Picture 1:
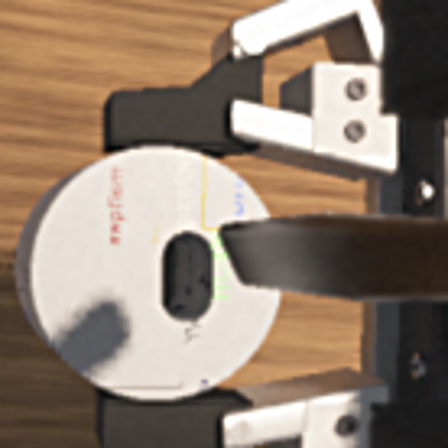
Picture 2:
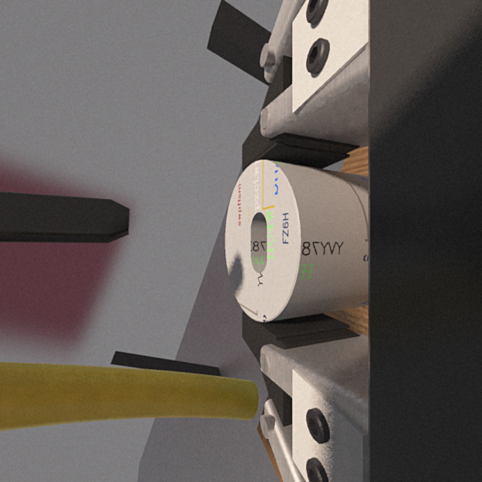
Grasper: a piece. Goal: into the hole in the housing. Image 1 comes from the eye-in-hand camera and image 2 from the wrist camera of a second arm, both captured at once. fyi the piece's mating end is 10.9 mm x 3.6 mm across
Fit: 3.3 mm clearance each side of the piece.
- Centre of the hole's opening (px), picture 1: [187, 276]
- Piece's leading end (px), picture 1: [232, 254]
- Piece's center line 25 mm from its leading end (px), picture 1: [272, 255]
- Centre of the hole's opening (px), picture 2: [258, 242]
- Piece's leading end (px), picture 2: [129, 221]
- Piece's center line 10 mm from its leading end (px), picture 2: [77, 219]
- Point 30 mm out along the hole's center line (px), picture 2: [144, 242]
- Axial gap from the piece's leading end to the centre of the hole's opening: 33 mm
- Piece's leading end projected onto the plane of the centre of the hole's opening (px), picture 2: [258, 225]
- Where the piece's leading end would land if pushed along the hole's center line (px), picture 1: [187, 250]

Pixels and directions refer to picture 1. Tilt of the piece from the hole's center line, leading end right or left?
Right

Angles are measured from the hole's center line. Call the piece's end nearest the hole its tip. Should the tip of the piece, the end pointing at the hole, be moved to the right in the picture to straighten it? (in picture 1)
No

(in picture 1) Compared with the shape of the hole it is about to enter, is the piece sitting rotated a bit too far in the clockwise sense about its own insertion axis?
No

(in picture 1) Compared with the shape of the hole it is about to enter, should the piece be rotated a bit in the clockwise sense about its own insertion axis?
Yes

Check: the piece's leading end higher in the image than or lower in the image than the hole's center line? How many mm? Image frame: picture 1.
5 mm higher

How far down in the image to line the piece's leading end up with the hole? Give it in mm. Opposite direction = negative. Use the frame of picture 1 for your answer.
5

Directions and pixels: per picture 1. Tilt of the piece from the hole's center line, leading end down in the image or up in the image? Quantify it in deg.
1 degree down

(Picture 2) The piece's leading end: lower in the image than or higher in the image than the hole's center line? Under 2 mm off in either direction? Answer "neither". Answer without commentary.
Higher

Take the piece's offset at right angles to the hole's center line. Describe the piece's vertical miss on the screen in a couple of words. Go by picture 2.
Too far up
